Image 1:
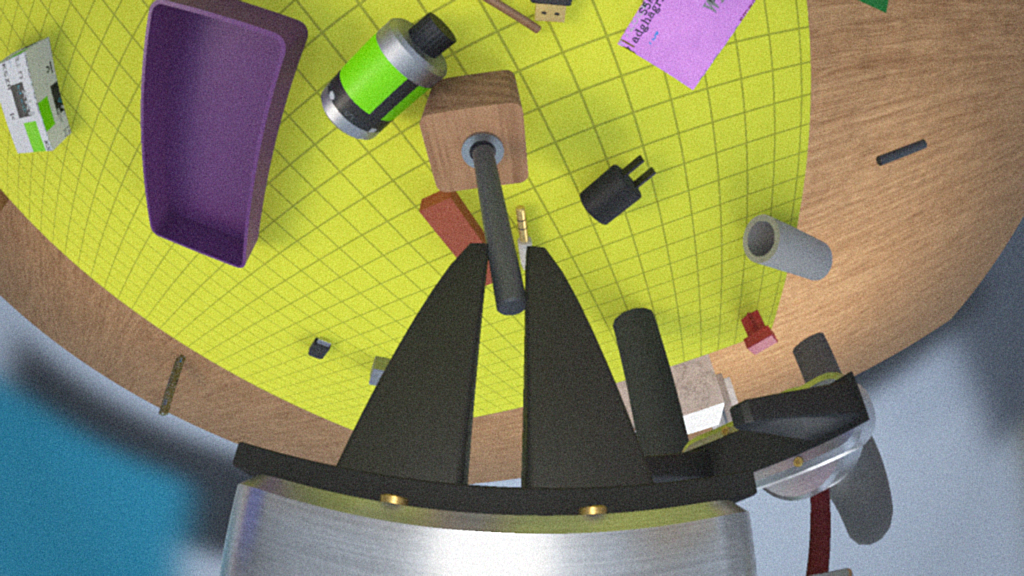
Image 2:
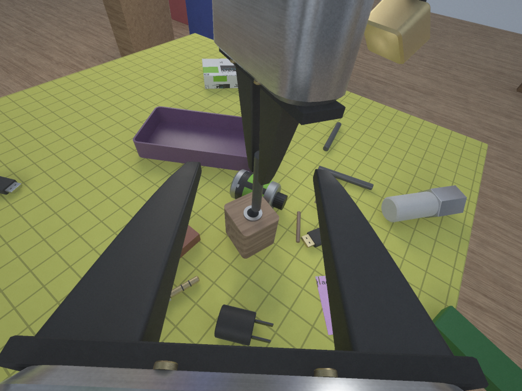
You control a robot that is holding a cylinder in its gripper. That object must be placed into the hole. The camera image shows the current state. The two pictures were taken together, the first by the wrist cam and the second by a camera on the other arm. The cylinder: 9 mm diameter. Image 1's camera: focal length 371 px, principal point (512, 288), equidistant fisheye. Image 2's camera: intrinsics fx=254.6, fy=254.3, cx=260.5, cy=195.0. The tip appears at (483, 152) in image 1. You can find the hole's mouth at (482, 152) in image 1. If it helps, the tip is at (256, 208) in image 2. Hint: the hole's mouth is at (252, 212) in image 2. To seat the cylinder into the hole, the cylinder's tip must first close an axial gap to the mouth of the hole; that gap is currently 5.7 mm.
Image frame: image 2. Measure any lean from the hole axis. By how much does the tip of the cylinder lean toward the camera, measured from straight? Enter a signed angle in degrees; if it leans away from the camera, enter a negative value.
-7°

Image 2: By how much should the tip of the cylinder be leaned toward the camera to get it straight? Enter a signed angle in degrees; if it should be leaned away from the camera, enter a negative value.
7°
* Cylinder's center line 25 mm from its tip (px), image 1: (490, 189)
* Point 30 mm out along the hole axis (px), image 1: (482, 192)
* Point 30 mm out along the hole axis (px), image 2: (254, 192)
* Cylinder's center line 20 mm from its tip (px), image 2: (257, 197)
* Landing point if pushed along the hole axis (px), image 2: (255, 211)
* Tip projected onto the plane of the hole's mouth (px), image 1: (482, 146)

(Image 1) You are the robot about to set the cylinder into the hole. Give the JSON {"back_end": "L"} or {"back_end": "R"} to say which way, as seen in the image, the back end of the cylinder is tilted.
{"back_end": "R"}

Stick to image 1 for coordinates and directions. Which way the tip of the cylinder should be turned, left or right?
It should be turned to the right.
